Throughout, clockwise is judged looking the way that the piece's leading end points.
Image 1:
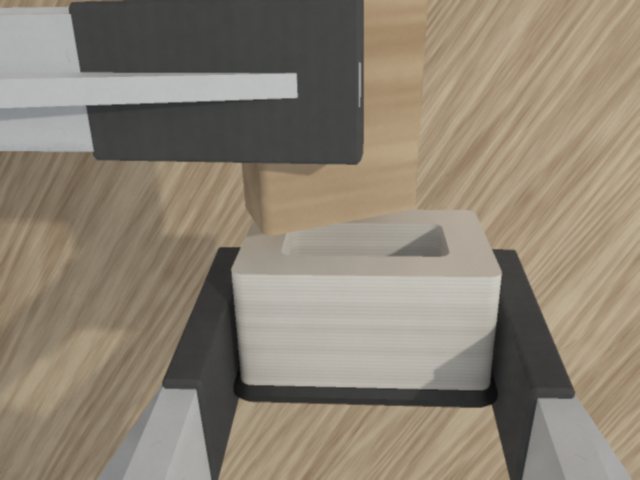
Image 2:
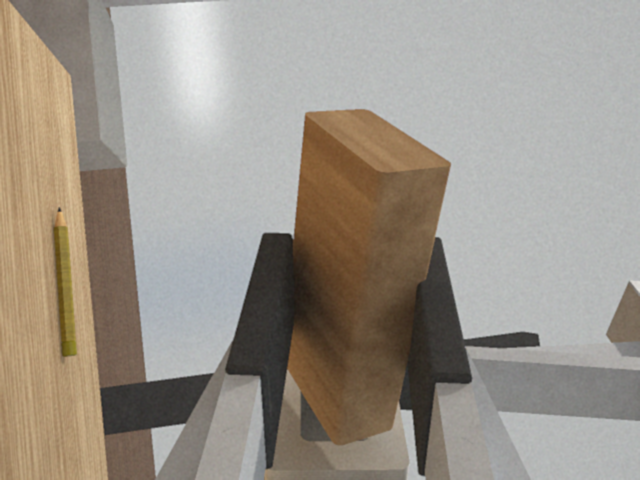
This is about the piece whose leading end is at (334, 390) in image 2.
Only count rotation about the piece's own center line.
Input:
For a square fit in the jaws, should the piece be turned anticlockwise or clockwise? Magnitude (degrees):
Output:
29° clockwise

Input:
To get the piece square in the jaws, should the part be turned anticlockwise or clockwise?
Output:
clockwise
